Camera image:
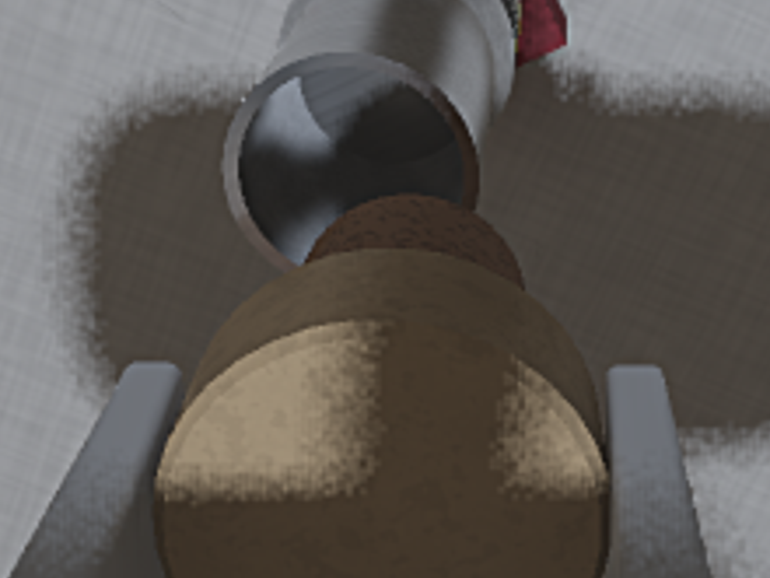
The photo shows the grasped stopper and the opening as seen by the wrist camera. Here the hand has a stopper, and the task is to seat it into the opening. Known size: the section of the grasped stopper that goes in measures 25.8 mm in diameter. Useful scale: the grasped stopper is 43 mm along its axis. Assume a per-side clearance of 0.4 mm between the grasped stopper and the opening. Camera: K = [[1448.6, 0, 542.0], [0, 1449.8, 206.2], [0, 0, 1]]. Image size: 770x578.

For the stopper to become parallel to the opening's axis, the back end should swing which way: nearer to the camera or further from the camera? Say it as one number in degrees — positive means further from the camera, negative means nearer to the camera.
+1
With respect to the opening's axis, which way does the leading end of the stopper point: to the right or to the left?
Left
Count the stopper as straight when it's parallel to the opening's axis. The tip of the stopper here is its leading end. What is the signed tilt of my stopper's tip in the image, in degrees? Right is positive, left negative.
-2°
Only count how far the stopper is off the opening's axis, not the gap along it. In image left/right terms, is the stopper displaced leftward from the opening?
No
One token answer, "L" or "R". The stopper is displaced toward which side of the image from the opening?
R
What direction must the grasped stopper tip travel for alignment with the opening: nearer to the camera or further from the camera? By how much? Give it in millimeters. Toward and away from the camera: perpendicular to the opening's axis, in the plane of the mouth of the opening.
3.6 mm nearer
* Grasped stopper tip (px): (412, 300)
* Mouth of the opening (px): (351, 176)
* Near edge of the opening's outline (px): (381, 72)
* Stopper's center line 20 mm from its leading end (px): (400, 391)
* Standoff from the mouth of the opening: 20.1 mm
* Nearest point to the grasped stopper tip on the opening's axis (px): (325, 242)
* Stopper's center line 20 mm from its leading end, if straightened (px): (391, 391)
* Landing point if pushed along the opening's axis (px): (428, 228)
